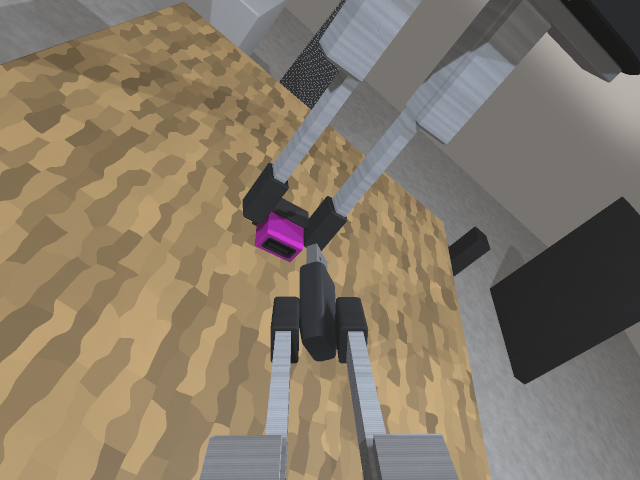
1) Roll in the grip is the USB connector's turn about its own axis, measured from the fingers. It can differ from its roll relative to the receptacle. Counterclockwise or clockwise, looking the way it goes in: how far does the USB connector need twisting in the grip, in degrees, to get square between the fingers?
clockwise, 23 degrees
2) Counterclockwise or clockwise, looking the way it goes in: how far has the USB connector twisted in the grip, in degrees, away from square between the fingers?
counterclockwise, 23 degrees
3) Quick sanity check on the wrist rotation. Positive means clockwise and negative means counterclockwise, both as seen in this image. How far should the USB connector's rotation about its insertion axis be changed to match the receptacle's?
-32°
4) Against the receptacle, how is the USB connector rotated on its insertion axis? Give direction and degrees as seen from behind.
Clockwise 32°
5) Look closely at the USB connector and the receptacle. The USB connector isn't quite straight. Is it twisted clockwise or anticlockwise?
clockwise
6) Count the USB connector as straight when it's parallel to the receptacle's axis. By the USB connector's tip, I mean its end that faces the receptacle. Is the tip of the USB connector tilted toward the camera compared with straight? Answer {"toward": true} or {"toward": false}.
{"toward": false}
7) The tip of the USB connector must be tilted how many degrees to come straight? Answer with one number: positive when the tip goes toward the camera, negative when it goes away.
+2°
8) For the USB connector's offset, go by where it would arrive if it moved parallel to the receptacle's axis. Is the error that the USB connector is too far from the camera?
No
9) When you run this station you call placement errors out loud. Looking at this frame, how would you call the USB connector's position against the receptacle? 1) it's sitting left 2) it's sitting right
2
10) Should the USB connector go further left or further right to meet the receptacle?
left
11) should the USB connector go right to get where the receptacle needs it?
no
